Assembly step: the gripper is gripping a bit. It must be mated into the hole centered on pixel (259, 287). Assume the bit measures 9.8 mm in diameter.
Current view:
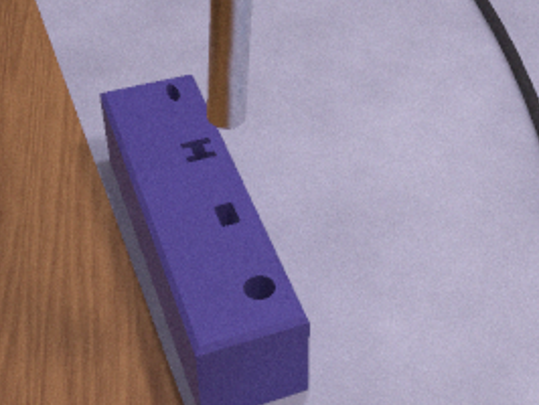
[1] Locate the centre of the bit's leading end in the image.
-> (226, 119)
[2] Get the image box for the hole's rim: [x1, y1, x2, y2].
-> [243, 275, 275, 300]
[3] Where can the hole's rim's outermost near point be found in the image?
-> (260, 299)
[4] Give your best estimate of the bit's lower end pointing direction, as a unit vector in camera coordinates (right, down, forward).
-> [-0.14, 0.75, 0.65]
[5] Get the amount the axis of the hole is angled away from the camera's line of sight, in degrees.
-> 41°
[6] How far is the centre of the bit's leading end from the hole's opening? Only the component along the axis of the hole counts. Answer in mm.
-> 81.7 mm
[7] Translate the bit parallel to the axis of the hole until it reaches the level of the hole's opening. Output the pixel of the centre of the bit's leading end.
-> (238, 323)
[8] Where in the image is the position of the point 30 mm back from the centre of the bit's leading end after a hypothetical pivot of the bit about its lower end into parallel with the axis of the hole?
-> (220, 22)
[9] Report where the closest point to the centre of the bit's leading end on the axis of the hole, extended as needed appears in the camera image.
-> (252, 84)
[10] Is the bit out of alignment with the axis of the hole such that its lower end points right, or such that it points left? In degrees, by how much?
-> left, 4°
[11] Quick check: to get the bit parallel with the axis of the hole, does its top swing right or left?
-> left
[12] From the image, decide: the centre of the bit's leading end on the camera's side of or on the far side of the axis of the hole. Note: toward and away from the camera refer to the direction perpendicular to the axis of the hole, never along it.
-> camera's side
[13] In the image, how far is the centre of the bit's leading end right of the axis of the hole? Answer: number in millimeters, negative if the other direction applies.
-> -7.0
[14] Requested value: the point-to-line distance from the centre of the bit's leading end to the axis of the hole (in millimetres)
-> 15.5 mm
